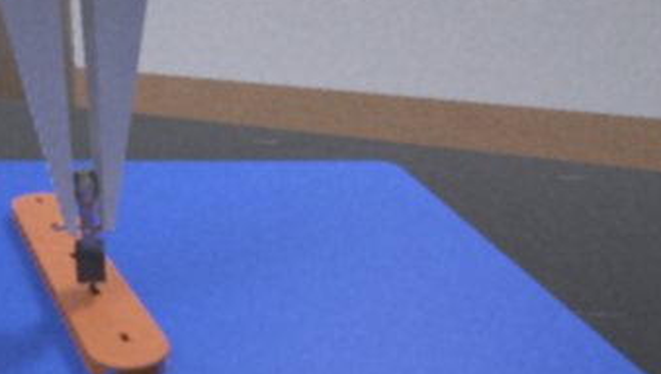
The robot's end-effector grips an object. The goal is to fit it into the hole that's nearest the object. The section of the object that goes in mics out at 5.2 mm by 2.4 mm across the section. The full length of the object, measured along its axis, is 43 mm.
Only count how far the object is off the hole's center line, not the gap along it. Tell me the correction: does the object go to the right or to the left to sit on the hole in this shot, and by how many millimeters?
To the right, 1 millimeter
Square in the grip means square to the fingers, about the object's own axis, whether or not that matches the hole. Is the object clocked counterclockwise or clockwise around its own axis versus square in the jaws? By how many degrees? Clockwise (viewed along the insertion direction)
Can't tell exactly from this view: somewhere between 49° clockwise and 16° counterclockwise. I'd look again from closer, or from another side.
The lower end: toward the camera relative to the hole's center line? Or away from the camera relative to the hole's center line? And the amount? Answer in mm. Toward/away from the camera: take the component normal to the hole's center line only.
0 mm
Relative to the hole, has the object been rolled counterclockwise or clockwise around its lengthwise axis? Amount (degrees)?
Hard to tell from this view: probably between 28° clockwise and 37° counterclockwise. I'd look again from closer, or from another side.
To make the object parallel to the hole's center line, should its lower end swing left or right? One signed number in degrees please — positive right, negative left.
-1
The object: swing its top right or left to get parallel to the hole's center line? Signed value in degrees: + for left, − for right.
-1
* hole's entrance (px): [96, 291]
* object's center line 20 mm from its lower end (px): [88, 237]
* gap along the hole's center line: 0 mm
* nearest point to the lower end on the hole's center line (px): [96, 291]
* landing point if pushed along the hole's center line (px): [93, 291]
